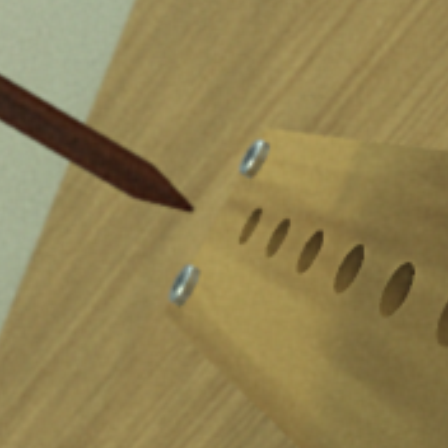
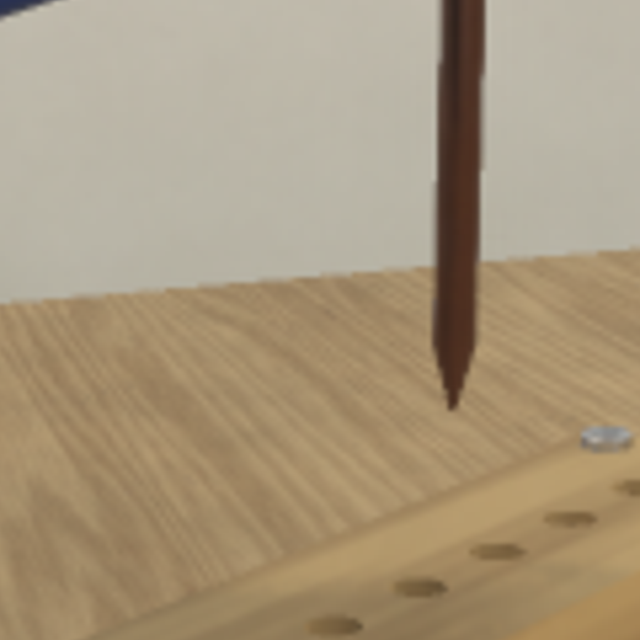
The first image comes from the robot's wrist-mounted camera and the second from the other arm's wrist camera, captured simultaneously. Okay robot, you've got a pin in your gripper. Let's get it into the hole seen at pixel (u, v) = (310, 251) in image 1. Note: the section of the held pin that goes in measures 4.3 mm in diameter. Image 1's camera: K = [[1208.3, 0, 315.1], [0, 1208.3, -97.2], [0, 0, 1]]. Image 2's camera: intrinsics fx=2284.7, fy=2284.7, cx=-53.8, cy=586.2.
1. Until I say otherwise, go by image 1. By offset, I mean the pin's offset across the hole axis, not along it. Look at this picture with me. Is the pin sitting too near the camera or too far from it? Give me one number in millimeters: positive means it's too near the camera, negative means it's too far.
+4 mm

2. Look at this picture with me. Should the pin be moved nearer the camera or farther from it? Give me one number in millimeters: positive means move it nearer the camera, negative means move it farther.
-4 mm

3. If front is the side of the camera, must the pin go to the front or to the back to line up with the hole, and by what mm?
To the back, 4 mm.

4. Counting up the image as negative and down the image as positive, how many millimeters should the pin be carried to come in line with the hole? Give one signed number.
-3 mm

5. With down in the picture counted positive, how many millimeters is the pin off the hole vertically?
3 mm

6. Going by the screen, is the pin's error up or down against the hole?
The error is down on the screen.
